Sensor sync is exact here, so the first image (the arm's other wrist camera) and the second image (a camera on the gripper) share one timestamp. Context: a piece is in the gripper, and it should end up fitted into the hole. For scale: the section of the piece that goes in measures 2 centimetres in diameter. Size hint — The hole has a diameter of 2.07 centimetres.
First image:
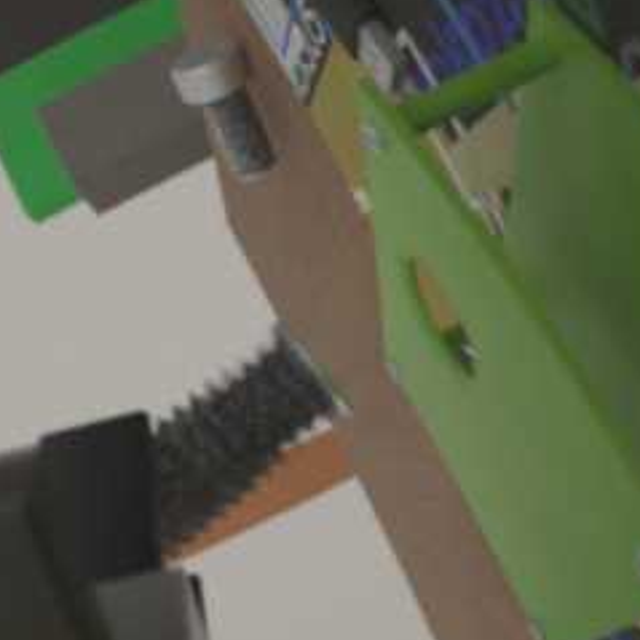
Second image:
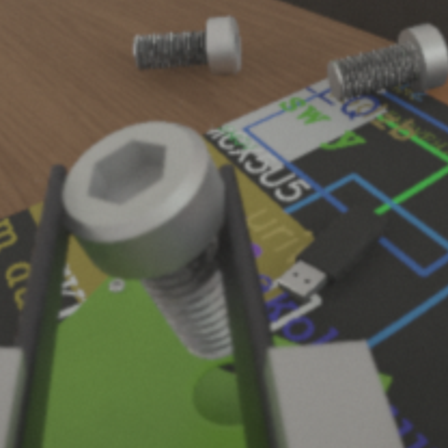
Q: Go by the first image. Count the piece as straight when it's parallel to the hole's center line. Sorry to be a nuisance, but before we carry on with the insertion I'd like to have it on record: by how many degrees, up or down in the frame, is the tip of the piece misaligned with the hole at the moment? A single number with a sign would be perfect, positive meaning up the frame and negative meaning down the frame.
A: +13°
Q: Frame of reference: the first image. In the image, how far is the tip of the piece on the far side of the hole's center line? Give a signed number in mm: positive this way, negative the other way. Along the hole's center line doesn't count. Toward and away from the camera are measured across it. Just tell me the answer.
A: 6
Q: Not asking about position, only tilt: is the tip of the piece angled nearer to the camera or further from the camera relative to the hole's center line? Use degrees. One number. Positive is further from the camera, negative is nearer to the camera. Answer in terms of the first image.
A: -2
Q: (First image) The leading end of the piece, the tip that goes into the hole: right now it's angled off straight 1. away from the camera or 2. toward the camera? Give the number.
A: 2
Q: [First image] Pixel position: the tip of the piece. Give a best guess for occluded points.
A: (316, 365)
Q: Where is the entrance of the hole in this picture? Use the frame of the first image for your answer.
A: (437, 320)
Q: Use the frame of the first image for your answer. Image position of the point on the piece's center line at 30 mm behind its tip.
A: (169, 485)
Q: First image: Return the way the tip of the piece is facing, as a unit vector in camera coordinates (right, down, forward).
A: [0.76, -0.64, -0.09]
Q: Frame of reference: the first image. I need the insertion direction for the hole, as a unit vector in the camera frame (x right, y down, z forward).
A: [0.89, -0.45, -0.10]
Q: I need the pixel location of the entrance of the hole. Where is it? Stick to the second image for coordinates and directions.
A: (232, 390)
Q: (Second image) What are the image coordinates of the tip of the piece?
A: (219, 326)
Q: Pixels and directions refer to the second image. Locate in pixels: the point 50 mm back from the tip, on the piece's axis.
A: (137, 189)
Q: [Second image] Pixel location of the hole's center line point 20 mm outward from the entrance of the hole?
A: (224, 343)
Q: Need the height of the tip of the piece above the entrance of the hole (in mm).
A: 19 mm
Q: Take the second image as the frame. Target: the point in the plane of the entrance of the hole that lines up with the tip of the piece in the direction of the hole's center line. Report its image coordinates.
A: (228, 371)
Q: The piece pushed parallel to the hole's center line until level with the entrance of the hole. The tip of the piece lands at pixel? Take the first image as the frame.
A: (422, 309)
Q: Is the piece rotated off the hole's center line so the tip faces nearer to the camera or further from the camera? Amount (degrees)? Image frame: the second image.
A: further, 4°
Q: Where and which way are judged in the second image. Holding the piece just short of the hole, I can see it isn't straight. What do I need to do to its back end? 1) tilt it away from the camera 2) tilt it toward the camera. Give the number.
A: 1
